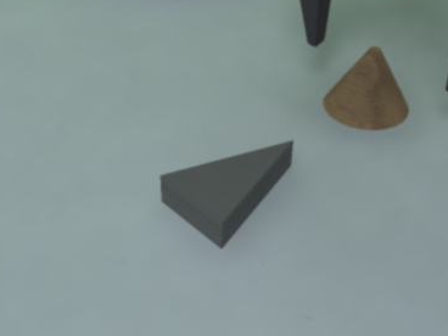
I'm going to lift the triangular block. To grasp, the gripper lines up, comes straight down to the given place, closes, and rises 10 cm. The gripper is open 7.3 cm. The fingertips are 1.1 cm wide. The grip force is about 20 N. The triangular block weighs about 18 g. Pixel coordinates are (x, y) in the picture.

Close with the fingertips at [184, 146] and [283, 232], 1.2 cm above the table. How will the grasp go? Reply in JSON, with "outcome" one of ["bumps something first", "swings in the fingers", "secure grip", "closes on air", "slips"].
{"outcome": "secure grip"}
